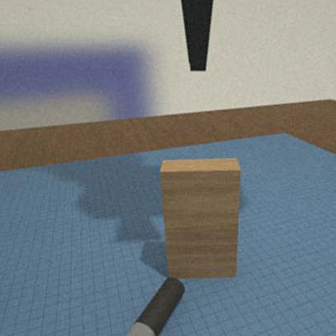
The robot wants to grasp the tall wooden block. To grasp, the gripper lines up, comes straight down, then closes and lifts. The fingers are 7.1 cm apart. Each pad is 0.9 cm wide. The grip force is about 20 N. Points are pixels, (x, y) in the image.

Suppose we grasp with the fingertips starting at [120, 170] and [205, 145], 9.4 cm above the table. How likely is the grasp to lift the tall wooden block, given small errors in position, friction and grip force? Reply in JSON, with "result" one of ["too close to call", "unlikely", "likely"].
{"result": "unlikely"}
